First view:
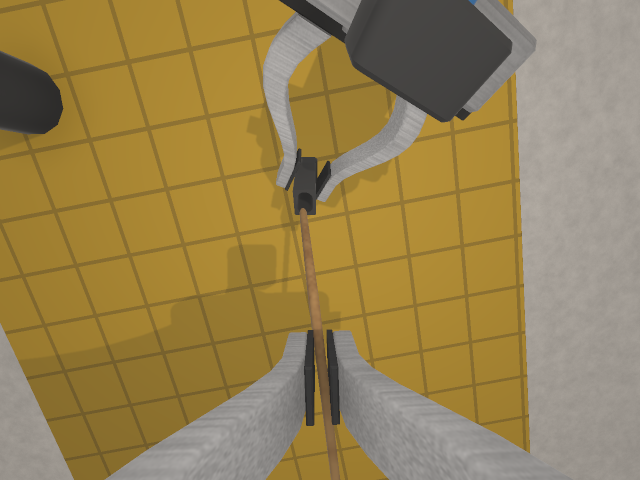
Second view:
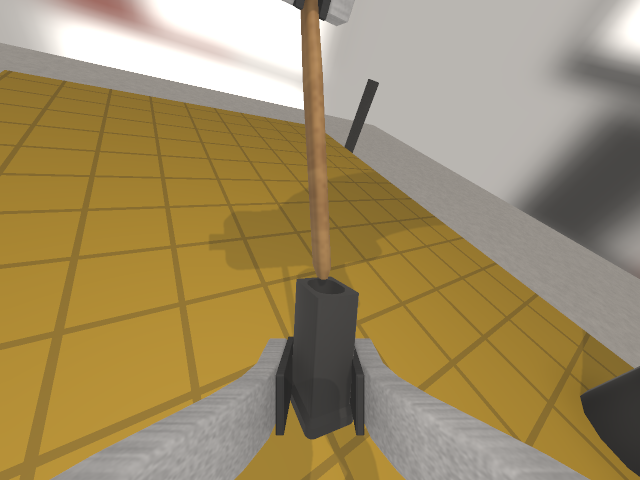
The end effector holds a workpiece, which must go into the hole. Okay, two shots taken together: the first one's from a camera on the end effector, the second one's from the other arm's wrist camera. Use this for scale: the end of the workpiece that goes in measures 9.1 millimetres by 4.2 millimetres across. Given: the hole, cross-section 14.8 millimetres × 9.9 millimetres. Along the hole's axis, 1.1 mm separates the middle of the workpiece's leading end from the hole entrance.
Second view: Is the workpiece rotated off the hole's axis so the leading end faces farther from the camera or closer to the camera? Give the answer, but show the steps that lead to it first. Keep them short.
Leading end at (322, 277)
50 mm back along its center line: (314, 120)
If it were straight, that would be at (331, 121)
The difference has a component of 1.9 px closer to the camera
At about 1.28 px/mm, that's 1.9 / 1.28 = 1.5 mm
Its tail end leans asin(1.5 / 50) = 2° that way, so its leading end points farther from the camera
So: farther
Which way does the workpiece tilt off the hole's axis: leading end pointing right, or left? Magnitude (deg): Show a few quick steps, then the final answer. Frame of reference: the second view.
Leading end at (322, 277)
50 mm back along its center line: (314, 120)
If it were straight, that would be at (331, 121)
The difference has a component of 17.2 px left
At about 3.23 px/mm, that's 17.2 / 3.23 = 5.3 mm
Its tail end leans asin(5.3 / 50) = 6° that way, so its leading end points right
So: right, 6 deg
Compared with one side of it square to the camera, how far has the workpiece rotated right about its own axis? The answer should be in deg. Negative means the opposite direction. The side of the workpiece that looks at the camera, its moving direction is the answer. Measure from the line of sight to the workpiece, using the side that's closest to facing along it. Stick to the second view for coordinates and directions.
23
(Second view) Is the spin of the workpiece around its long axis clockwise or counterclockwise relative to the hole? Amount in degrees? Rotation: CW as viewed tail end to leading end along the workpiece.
clockwise, 2 deg
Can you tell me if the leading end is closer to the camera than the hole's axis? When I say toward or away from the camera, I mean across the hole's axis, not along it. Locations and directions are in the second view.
no
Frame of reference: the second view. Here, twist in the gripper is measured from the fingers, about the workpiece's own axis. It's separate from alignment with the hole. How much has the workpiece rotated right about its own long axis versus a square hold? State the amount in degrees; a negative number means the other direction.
-3
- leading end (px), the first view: (302, 211)
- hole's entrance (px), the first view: (304, 202)
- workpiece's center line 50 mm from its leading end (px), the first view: (310, 277)
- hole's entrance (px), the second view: (325, 285)
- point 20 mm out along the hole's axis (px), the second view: (329, 222)
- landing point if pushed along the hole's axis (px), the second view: (322, 280)
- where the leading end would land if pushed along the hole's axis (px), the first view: (302, 210)
